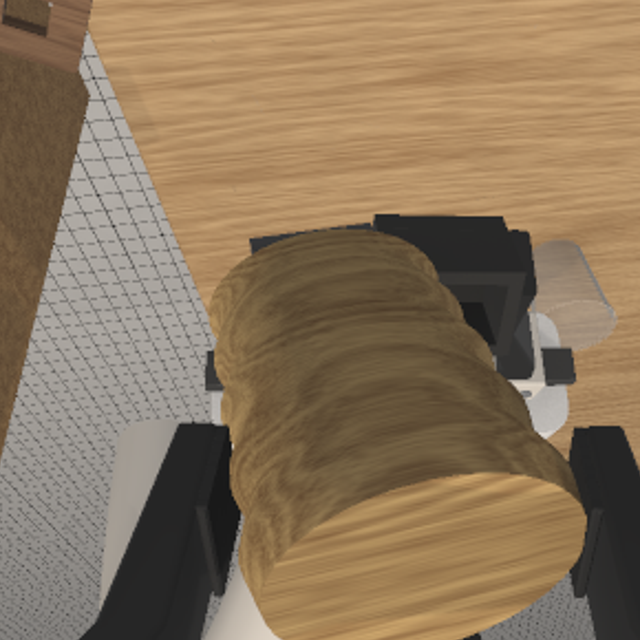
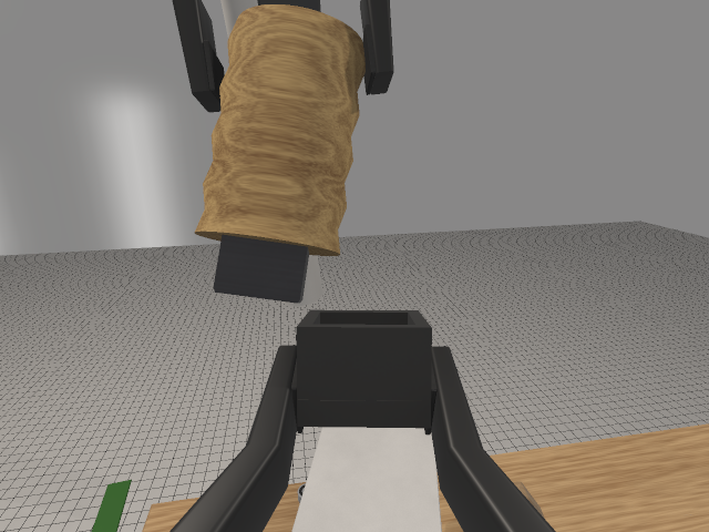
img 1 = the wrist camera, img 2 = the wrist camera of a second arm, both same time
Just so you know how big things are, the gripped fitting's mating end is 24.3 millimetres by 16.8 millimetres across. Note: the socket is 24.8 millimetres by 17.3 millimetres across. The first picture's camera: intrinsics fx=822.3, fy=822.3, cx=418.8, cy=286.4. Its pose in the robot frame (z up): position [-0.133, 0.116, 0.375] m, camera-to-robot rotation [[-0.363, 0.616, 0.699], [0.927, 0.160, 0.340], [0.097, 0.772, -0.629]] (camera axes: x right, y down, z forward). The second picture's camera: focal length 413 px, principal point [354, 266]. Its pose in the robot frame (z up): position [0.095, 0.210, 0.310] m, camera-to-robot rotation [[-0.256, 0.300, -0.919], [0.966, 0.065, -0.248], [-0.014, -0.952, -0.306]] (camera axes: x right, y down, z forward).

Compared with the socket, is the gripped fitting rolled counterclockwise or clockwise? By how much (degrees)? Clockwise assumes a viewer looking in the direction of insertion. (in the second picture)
5 deg counterclockwise
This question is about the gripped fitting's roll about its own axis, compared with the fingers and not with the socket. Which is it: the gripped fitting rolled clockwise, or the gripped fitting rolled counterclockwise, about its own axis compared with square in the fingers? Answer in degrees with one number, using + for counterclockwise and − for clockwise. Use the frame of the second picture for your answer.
2
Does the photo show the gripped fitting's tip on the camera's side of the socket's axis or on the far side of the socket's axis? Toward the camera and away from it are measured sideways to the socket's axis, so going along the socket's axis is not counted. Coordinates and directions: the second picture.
Far side
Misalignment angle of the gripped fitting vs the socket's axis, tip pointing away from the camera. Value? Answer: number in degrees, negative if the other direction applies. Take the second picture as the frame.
-8
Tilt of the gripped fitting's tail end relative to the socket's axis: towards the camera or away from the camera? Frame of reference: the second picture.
Away
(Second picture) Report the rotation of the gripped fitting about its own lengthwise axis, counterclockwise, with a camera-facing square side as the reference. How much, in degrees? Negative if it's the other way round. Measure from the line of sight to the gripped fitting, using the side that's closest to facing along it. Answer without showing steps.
-8
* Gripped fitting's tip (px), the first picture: [313, 265]
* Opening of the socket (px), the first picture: [449, 316]
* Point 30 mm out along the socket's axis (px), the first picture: [474, 409]
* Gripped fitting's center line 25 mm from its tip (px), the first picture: [336, 325]
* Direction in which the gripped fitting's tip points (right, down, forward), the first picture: [-0.28, -0.45, 0.85]
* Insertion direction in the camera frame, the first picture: [-0.14, -0.59, 0.80]
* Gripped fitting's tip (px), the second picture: [260, 298]
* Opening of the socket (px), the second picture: [363, 317]
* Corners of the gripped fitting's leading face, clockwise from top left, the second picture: [215, 292], [227, 293], [300, 303], [297, 303]
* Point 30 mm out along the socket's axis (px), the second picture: [364, 202]
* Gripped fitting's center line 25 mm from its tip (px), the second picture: [273, 217]
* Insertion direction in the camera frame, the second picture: [0.00, 1.00, 0.06]
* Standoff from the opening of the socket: 3.0 mm
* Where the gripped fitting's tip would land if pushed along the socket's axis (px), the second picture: [260, 307]
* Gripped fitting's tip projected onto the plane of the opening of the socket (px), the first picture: [312, 257]
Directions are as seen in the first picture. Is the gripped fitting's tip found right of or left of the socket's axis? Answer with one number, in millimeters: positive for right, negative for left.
-27.0
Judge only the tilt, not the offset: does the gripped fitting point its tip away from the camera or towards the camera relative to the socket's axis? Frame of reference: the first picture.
Away
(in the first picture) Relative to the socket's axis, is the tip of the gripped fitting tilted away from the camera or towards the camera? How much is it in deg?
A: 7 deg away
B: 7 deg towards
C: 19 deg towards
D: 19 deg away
A
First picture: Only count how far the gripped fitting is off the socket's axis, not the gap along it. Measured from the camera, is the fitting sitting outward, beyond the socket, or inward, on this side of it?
Inward
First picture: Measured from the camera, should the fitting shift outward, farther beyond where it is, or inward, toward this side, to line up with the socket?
Outward
